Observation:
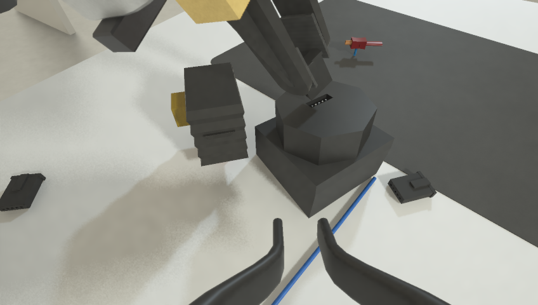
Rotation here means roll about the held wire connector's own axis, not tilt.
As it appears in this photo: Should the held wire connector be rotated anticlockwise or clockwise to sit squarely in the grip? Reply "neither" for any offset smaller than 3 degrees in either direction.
anticlockwise
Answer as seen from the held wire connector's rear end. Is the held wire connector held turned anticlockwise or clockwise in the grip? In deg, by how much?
clockwise, 28 degrees
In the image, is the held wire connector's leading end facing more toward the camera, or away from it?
away
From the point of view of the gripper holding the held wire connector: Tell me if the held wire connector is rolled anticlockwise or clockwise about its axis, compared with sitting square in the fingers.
clockwise
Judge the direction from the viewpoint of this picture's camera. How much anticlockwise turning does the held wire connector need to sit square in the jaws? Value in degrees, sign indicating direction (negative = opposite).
28
